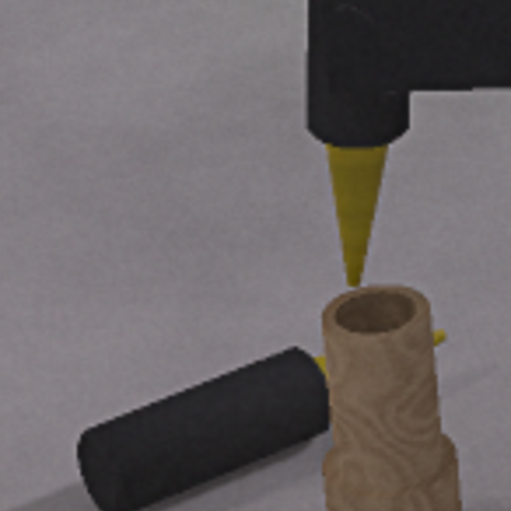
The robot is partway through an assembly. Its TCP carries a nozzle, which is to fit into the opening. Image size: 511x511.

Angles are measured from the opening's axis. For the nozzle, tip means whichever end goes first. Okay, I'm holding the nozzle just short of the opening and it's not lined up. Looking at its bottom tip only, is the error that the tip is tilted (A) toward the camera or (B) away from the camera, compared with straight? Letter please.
A

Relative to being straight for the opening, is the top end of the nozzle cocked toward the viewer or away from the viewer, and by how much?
Away from the viewer, 4°

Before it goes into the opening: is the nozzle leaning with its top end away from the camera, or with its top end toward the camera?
away

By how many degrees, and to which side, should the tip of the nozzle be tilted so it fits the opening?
6° to the right

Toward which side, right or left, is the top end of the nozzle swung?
right

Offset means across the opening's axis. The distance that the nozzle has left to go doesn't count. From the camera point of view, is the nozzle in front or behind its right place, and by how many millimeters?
Behind, 4.2 mm

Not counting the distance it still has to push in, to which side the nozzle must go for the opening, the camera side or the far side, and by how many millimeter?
To the camera side, 4.2 mm.

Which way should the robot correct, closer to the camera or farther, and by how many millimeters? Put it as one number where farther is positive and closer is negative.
-4.2 mm

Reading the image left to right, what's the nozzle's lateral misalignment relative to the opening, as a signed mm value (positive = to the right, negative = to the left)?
-2.7 mm

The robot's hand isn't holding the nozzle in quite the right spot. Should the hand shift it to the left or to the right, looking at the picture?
It should shift it to the right.

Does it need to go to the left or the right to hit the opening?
right
